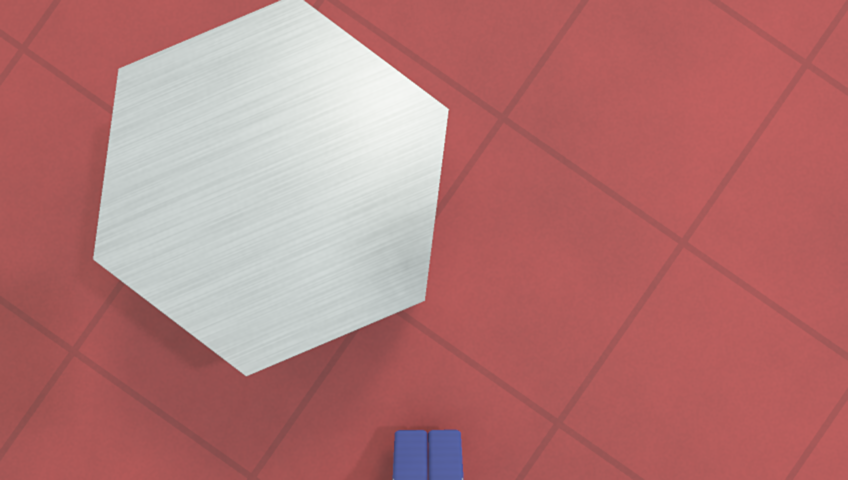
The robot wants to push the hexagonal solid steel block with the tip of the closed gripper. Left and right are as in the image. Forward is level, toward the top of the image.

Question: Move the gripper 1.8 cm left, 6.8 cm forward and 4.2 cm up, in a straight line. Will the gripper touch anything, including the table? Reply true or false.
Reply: true

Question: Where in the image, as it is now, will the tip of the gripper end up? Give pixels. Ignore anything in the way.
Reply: (306, 86)

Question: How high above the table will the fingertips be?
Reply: 4.6 cm
